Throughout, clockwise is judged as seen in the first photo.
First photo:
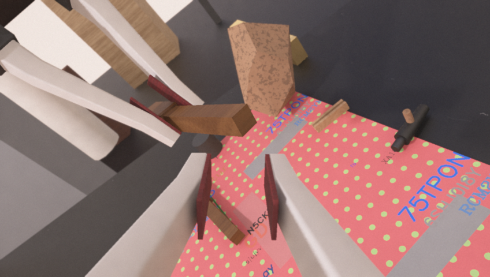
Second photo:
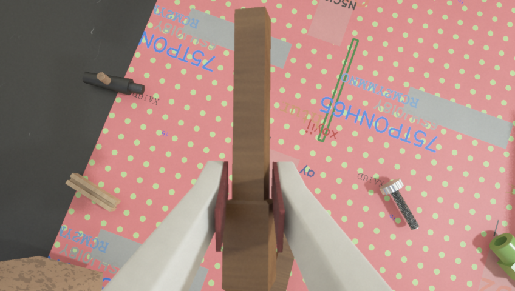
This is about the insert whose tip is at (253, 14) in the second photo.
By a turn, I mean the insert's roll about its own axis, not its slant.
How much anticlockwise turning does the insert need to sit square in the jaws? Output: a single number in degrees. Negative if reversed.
14
